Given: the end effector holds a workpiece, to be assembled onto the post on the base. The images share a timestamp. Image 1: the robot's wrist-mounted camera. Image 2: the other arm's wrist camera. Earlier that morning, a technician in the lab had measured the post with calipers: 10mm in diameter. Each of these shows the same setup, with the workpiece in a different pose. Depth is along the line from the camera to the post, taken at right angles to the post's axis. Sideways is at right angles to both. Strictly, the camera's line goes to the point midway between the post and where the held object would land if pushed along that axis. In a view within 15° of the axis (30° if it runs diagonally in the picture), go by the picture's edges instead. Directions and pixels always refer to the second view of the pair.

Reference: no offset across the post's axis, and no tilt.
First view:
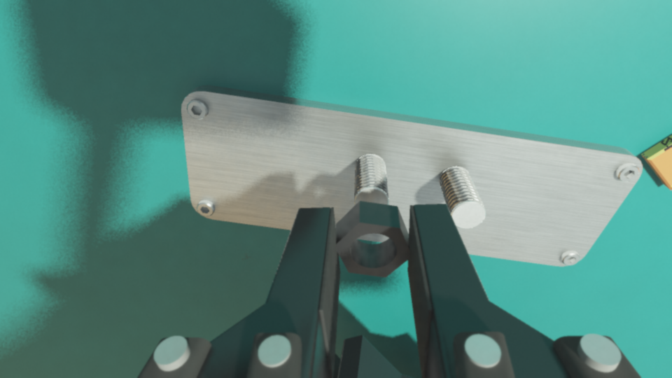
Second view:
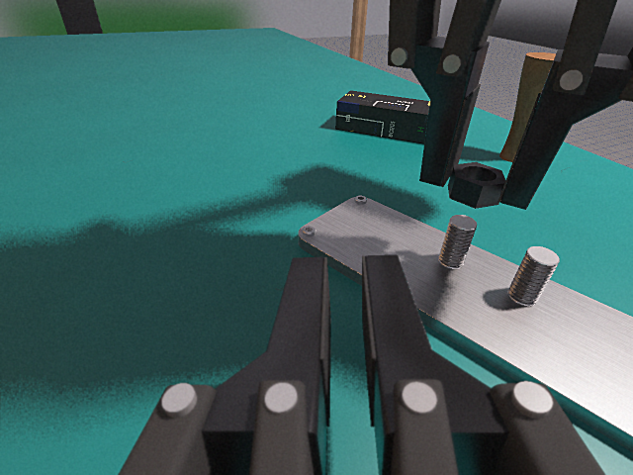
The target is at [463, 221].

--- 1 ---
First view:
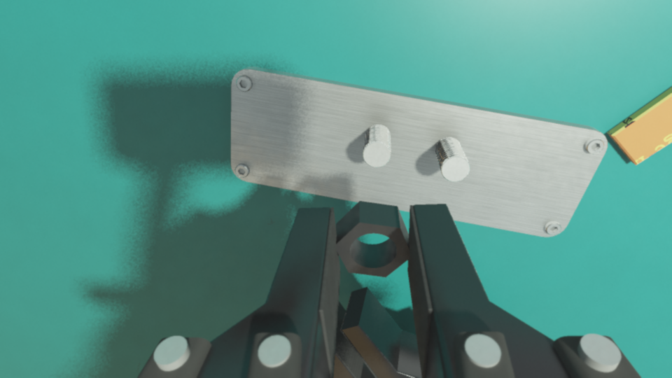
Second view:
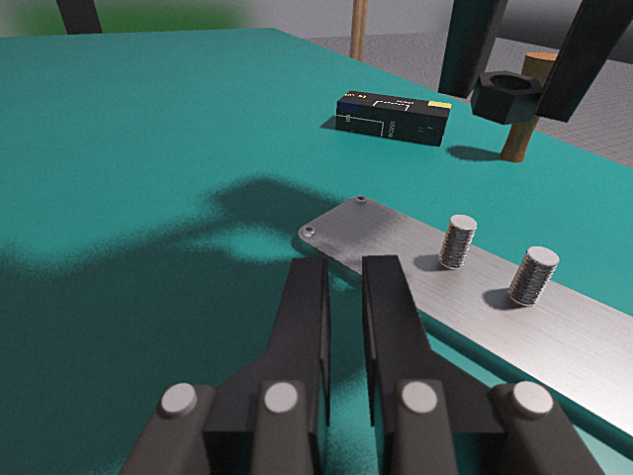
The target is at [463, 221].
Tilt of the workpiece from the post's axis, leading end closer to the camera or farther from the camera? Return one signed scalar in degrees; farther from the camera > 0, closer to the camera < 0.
7
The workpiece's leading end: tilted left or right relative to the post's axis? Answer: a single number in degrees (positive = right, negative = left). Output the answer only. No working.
-3
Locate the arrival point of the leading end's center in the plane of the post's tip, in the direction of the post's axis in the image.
[462, 225]
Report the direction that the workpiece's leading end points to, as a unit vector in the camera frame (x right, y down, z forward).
[-0.02, 0.72, 0.70]

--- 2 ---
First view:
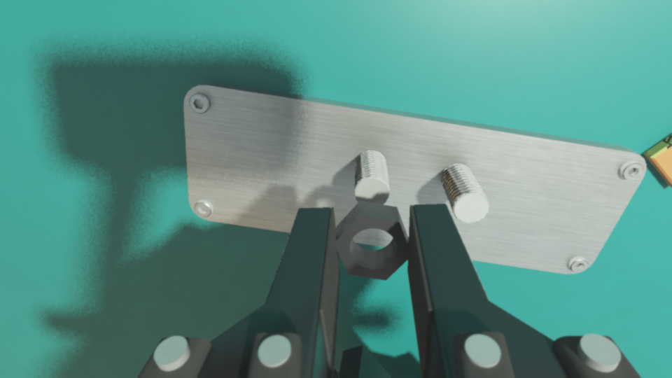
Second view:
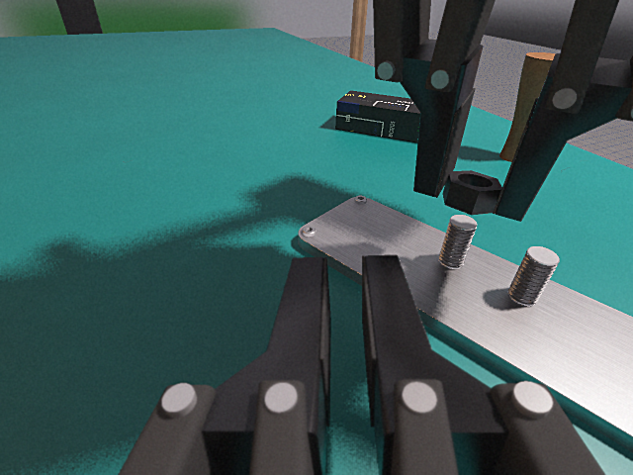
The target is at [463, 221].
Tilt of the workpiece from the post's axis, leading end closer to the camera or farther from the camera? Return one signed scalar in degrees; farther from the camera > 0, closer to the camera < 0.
-6
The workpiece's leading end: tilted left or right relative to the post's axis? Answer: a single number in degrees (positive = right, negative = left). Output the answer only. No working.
0
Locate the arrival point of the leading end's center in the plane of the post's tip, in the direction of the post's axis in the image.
[459, 228]
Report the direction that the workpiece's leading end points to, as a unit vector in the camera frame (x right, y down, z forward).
[-0.07, 0.85, 0.53]

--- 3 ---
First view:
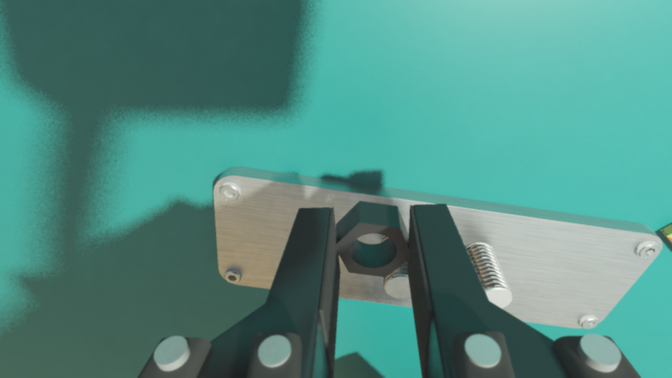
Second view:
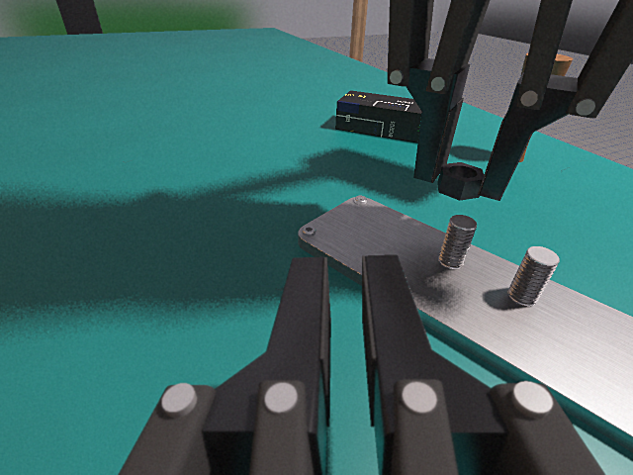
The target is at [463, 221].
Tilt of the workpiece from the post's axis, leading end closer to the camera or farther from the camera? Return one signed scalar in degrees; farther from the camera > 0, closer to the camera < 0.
0
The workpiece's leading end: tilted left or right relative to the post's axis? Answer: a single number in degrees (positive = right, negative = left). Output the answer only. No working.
0
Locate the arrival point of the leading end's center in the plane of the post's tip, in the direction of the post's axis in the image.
[457, 190]
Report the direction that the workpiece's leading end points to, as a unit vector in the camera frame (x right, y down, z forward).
[-0.03, 0.80, 0.60]

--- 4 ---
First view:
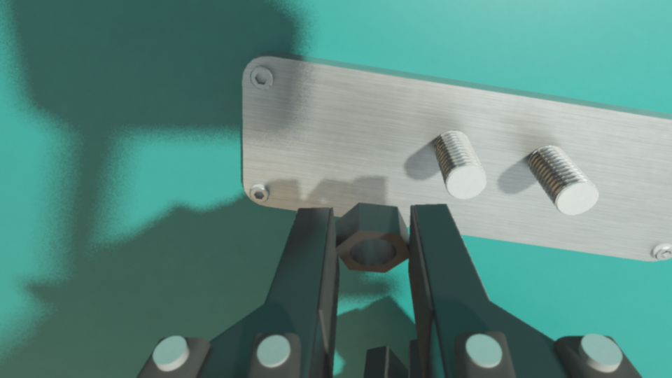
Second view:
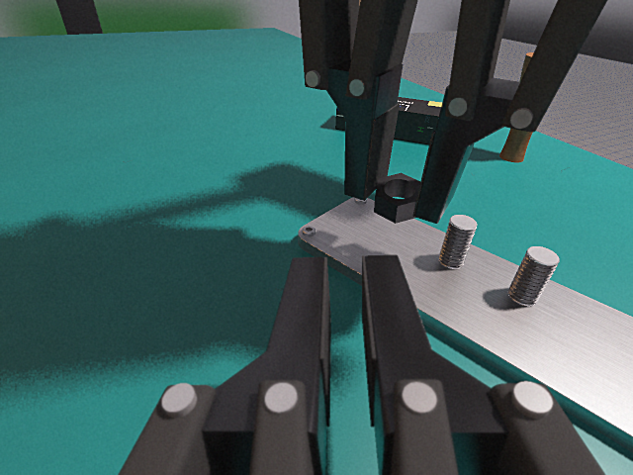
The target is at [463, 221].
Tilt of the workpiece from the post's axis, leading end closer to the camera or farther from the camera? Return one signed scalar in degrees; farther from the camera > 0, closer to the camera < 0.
11
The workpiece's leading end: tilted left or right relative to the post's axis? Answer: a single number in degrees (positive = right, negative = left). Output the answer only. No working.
1
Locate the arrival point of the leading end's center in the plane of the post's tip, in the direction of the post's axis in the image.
[395, 214]
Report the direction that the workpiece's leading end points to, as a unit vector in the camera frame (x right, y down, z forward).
[0.06, 0.68, 0.73]
